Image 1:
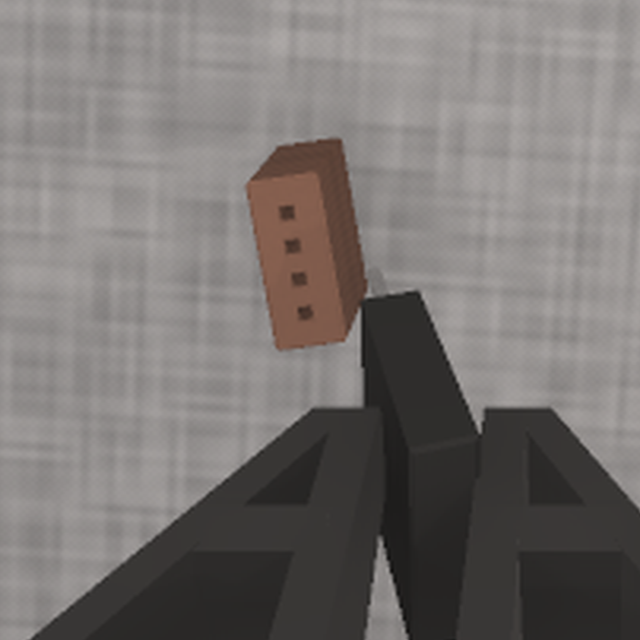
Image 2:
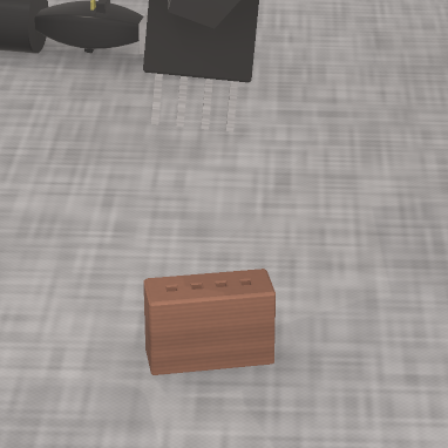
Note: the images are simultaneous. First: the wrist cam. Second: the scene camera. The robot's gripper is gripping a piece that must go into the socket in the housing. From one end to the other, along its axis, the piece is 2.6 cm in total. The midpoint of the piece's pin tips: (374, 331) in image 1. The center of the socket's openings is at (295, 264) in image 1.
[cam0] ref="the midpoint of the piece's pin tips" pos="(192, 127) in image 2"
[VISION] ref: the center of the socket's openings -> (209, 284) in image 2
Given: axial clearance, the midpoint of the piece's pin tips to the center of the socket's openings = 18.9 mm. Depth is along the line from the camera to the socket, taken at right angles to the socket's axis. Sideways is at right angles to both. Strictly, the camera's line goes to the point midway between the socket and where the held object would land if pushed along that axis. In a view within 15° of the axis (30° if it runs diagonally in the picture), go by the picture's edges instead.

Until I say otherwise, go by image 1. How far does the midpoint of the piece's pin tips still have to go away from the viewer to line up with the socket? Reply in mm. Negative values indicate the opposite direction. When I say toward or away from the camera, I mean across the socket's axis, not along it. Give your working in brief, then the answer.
Image 1: tip at (374, 331), socket at (295, 264)
Image 2: tip at (192, 127), socket at (209, 284)
Let g be the gap along the axis, d the offset away from image 1's camera, and s the offset to the right in image 1
s ≈ 9.2 mm
In image 1 it looks 1.5 mm out along the axis: 0.45 g + 0.89 d - 0.07 s = 1.5
In image 2 it looks 22.0 mm out along the axis: 0.86 g - 0.22 d + 0.46 s = 22.0
Solving: g = 18.8 mm, d = -7.1 mm
Final answer: 7.1
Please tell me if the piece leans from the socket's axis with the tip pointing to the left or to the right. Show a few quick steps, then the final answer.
Tip at (374, 331)
20 mm back along its center line: (426, 488)
If it were straight, that would be at (320, 471)
The difference has a component of 104.0 px to the right
At about 14.84 px/mm, that's 104.0 / 14.84 = 7.0 mm
Its tail end leans asin(7.0 / 20) = 20° that way, so its tip points to the left
Final answer: Left
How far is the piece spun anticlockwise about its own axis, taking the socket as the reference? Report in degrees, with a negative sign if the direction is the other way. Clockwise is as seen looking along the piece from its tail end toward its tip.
-8
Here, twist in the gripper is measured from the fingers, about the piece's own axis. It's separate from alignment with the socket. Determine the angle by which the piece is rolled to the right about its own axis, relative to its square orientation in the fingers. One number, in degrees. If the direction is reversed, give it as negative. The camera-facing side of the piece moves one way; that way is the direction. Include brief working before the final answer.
Across its tip, its midline runs from (368, 332) to (381, 330)
Square in the fingers, that would run from (368, 333) to (381, 330)
So it's rolled about 1° to the right
Final answer: 1
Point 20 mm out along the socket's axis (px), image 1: (235, 363)
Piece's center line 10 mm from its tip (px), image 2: (198, 55)
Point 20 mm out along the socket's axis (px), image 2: (208, 156)
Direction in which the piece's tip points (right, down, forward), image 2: [-0.10, 0.98, 0.19]
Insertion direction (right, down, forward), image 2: [-0.03, 0.85, 0.52]
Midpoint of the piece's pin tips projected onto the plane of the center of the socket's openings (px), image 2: (193, 245)
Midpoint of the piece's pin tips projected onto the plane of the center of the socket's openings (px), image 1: (409, 243)
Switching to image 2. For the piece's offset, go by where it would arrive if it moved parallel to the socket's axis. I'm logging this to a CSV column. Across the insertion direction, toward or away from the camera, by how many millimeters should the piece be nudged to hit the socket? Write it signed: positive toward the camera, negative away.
11.3
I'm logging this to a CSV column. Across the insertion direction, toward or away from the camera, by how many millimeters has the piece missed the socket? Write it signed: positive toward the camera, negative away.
-11.3
